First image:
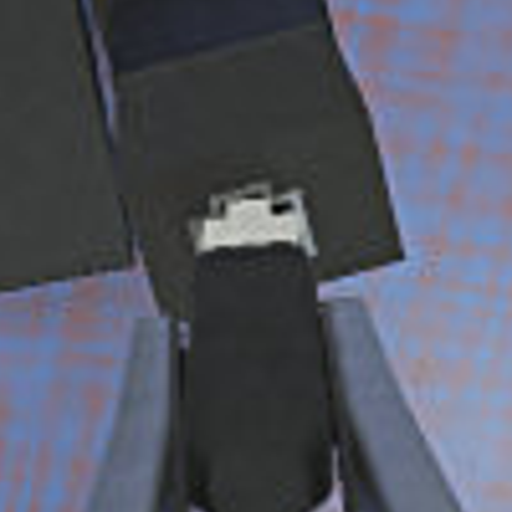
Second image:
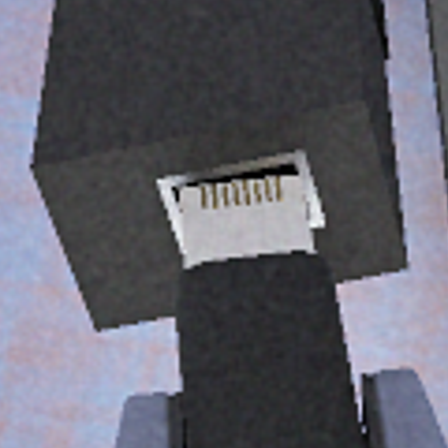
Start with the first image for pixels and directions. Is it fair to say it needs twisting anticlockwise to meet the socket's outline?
Yes
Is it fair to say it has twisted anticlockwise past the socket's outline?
No
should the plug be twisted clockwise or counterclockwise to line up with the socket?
counterclockwise
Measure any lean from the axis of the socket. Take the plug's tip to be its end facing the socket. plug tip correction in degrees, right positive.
-4.5
